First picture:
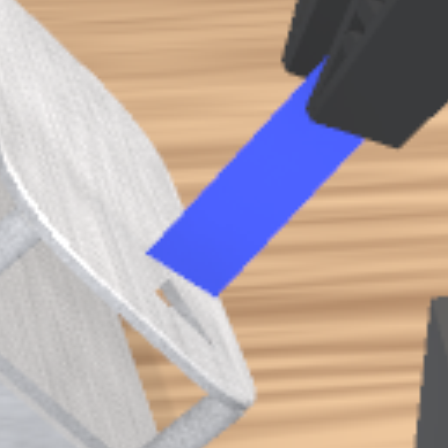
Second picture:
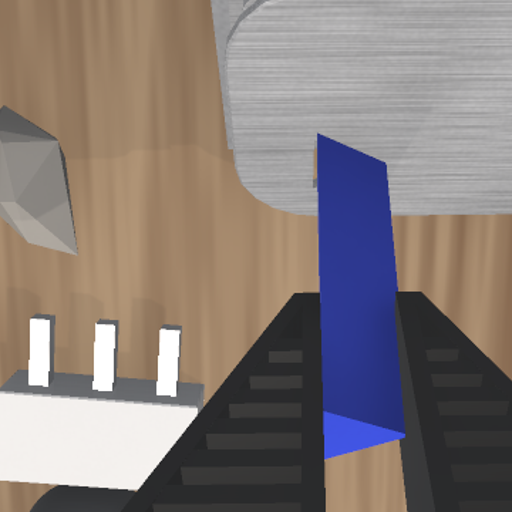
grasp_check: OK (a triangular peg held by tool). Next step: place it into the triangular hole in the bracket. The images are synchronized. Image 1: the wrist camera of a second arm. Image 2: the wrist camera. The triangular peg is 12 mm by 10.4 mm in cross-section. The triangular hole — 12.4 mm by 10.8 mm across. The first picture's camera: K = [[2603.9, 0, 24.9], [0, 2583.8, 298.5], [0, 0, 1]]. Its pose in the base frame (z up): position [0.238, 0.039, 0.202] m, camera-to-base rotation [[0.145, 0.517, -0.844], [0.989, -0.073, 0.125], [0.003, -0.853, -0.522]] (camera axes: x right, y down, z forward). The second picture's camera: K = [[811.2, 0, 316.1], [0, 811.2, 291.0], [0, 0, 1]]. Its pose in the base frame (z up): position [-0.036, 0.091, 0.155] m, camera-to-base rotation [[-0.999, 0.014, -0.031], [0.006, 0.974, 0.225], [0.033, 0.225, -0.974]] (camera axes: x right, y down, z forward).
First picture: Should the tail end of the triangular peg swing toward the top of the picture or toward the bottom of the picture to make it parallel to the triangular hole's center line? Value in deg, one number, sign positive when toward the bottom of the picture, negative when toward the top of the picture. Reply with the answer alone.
+7
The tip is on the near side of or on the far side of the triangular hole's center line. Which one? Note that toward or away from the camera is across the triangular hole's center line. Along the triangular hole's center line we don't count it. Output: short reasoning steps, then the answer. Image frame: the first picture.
The first picture: tip at (175, 261), triangular hole at (179, 306)
The second picture: tip at (340, 163), triangular hole at (335, 165)
Let g be the gap along the axis, d the offset away from the first picture's camera, and s the offset downward in the first picture
s ≈ -4.8 mm
In the first picture it looks 3.2 mm out along the axis: 0.98 g + 0.21 d = 3.2
In the second picture it looks 0.7 mm across the axis (right is positive): 0.82 d - 0.58 s = 0.7
Solving: g = 3.8 mm, d = -2.5 mm
Final answer: near side
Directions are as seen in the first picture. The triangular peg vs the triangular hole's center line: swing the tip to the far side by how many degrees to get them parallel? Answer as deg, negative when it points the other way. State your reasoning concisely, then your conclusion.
If it were straight, the triangular peg would be seen about 78° from end-on
It's seen about 73° from end-on
Its tail end leans 78 - 73 = 5° to the near side, so its tip points to the far side
Final answer: -5
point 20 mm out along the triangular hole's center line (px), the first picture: (297, 209)
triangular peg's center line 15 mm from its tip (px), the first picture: (252, 178)
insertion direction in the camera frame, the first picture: [-0.74, 0.62, 0.26]
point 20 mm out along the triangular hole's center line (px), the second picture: (341, 273)
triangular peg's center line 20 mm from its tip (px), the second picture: (344, 264)
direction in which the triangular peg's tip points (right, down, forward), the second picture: [-0.01, -0.79, 0.62]
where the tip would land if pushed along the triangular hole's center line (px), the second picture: (339, 143)
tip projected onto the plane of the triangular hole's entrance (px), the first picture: (152, 280)
